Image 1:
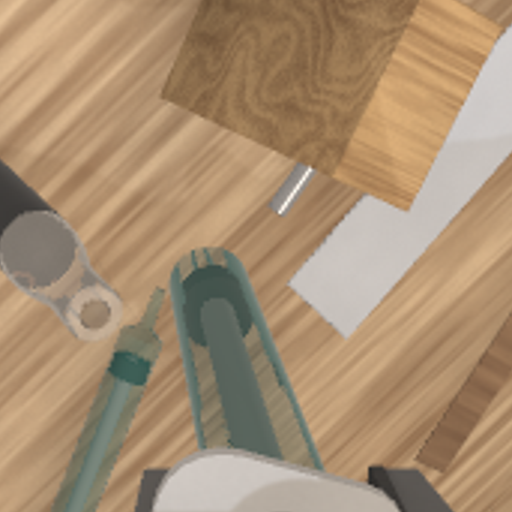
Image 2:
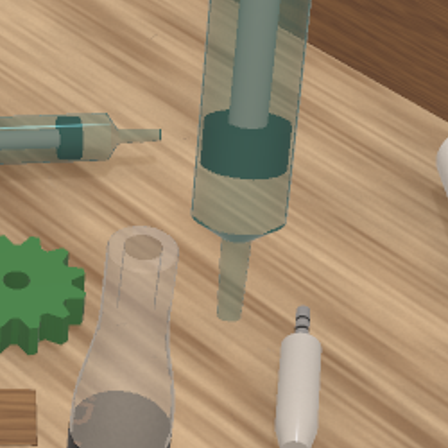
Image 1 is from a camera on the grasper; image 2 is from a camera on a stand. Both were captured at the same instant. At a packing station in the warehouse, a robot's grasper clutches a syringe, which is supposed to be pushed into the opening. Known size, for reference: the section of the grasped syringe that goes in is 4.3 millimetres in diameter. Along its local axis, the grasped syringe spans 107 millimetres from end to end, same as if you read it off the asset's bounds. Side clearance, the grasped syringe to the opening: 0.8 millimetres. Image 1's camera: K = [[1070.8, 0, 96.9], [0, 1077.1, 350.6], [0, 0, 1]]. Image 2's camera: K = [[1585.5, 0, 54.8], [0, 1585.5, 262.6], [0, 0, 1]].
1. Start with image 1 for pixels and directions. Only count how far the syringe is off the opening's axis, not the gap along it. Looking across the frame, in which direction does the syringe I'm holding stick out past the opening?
To the right.

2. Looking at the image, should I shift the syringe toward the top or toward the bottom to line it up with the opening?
Shift it toward the bottom of the image.

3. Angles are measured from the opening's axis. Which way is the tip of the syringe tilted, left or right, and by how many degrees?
Right, 18 degrees
